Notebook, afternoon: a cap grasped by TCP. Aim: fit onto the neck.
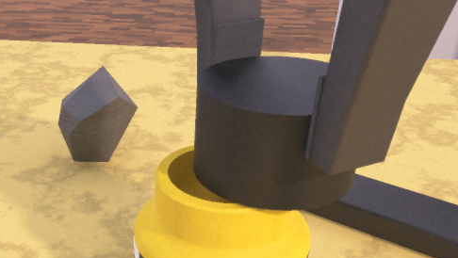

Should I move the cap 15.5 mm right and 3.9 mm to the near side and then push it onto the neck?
No. That move goes the wrong way. Shift the cap 15.5 mm left and 3.9 mm to the near side. Then guide it straight on.
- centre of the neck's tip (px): (225, 172)
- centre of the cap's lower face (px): (271, 170)
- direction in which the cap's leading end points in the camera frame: [0.02, 0.84, 0.54]

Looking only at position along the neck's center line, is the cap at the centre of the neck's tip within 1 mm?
yes
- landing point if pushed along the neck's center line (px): (271, 171)
